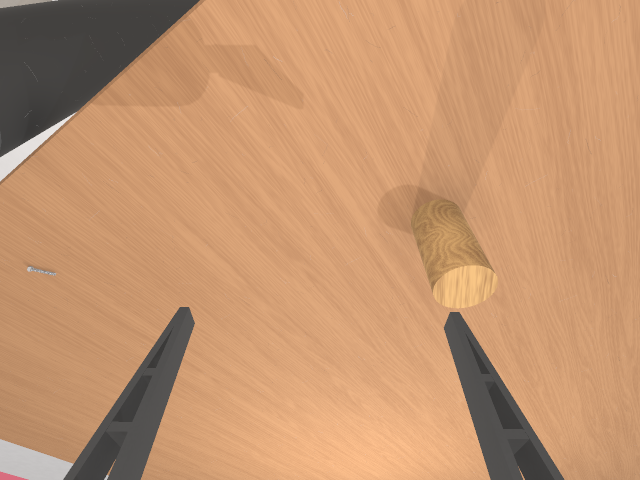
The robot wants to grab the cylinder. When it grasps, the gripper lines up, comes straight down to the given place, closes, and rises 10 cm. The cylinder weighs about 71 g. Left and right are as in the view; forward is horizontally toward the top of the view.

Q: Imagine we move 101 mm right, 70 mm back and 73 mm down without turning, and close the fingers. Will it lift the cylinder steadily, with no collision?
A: No

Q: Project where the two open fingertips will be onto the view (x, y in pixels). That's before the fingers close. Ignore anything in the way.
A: (396, 295) and (540, 298)

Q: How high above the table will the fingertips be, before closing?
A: 87 mm
